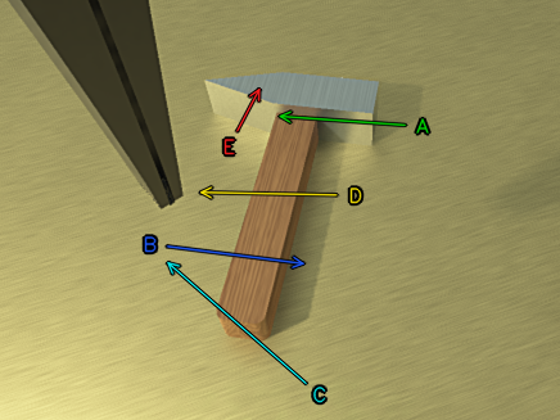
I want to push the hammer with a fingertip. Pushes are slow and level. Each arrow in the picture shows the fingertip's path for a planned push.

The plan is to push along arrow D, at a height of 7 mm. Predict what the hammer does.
It slides, and turns clockwise by about 45° (seen from above).
